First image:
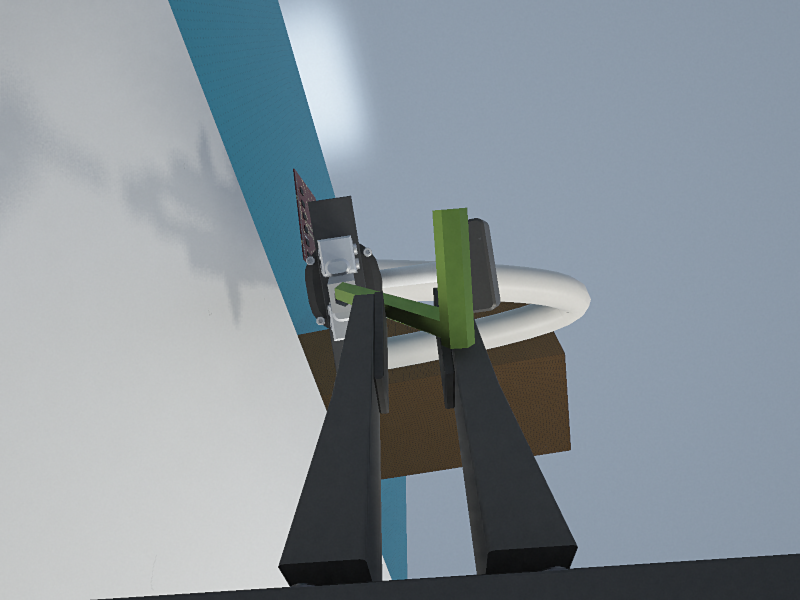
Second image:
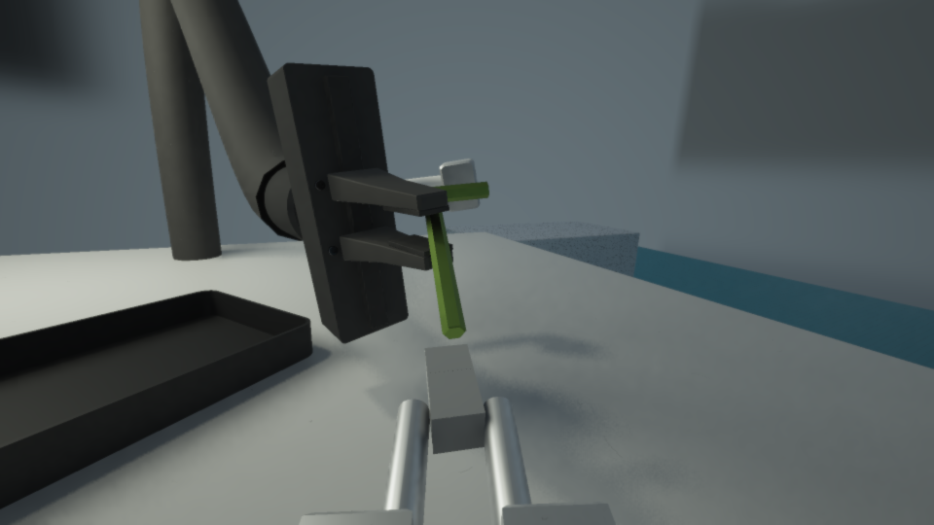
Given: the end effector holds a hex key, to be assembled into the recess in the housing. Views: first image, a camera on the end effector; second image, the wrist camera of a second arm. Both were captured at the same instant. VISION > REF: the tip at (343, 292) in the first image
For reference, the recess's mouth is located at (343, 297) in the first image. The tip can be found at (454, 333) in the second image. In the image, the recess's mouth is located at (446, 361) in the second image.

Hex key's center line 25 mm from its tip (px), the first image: (370, 300)
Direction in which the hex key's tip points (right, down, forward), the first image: [-0.44, -0.12, 0.89]
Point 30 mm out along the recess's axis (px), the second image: (436, 305)
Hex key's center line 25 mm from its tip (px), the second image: (444, 274)
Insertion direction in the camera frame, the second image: [0.16, 0.41, -0.90]
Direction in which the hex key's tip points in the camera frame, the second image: [0.17, 0.69, -0.70]
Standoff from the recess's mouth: 11.9 mm
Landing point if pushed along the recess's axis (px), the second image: (460, 358)
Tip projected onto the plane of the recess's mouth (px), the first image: (343, 287)
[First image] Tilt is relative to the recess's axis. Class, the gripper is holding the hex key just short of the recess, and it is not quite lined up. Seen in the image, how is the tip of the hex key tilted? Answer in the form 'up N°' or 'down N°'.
down 2°
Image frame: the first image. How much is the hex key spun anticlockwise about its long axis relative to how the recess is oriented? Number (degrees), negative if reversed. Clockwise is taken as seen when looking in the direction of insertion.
-4
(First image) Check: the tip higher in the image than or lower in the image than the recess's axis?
Higher
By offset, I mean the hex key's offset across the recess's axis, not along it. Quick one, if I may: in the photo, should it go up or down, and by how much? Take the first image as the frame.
Down, 3.8 mm
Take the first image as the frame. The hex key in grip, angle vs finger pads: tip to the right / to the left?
Left
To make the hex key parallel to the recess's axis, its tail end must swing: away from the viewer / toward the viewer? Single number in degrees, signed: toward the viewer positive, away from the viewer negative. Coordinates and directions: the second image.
-20
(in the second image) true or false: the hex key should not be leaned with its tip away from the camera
true
